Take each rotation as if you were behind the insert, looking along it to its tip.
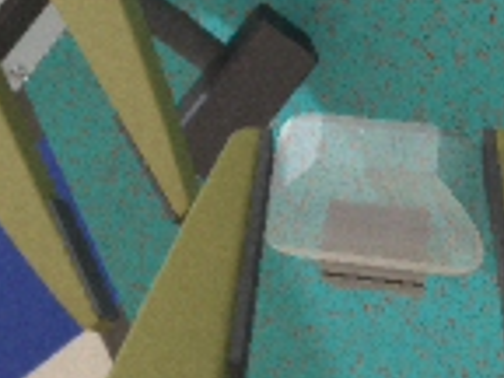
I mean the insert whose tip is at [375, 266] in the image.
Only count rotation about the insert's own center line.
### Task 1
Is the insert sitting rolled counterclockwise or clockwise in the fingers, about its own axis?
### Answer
Clockwise
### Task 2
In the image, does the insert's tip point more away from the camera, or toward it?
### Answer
Away
